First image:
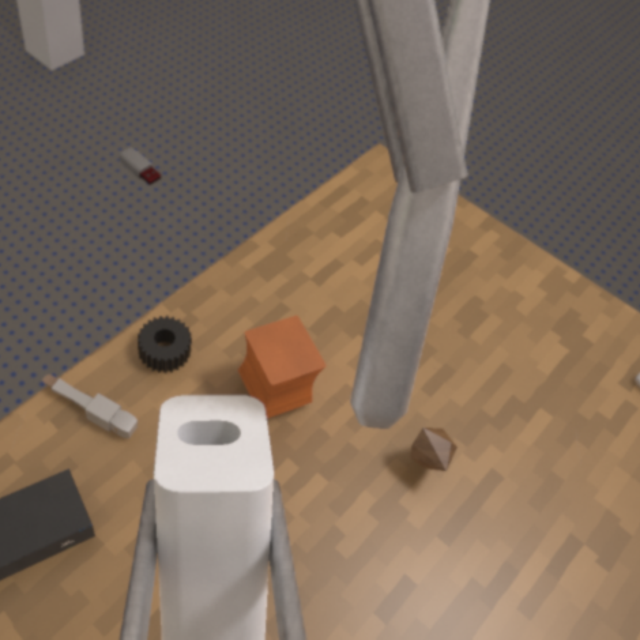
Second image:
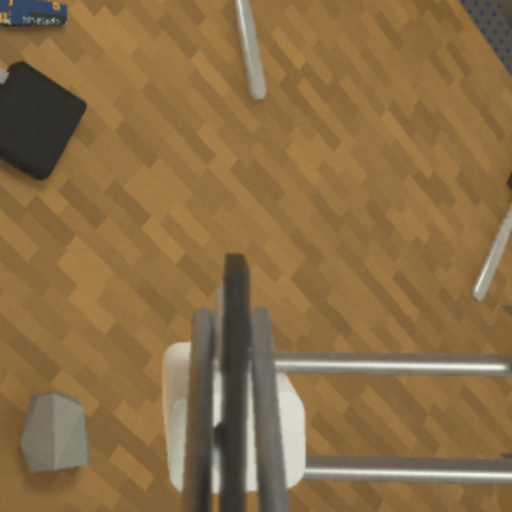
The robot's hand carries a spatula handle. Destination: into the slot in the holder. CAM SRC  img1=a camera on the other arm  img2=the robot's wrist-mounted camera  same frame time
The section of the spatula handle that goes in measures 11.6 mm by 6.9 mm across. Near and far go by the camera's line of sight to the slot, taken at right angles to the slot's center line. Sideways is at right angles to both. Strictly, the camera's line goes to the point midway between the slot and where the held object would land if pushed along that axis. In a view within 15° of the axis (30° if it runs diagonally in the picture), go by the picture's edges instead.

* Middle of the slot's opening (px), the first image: (208, 432)
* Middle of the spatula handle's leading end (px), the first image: (374, 423)
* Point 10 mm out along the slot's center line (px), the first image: (208, 391)
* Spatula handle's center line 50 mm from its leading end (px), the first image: (429, 179)
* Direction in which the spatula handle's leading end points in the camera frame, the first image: [-0.11, 0.93, 0.36]
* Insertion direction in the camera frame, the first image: [0.00, 0.89, 0.46]
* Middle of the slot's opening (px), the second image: (229, 447)
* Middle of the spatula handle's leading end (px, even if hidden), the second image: (231, 303)
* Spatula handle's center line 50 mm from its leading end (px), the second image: (231, 331)
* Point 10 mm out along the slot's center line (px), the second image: (234, 463)
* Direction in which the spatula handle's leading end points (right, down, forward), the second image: [-0.01, 0.13, 0.99]
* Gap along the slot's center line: 0.2 cm
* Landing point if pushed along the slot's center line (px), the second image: (229, 300)
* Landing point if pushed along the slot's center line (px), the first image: (373, 432)

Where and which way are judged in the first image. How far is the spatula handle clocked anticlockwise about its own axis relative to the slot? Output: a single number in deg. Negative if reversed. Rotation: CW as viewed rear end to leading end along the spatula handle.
-2

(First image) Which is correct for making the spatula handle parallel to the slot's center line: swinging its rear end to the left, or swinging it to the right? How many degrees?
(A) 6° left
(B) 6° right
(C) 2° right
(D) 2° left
A

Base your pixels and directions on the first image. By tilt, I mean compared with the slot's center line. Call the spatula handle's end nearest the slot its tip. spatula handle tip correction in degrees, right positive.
6

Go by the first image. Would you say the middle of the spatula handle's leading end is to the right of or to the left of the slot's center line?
Right

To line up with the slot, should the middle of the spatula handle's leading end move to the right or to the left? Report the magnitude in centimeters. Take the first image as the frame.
Left, 3.4 cm

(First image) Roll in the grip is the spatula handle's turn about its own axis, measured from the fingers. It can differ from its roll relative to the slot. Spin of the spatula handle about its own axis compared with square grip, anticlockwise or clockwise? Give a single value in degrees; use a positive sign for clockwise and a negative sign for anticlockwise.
2

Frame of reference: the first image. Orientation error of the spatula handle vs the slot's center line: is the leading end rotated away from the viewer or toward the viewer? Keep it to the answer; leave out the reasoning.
Toward

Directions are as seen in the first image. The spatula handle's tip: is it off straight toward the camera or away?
Toward, by 7°.
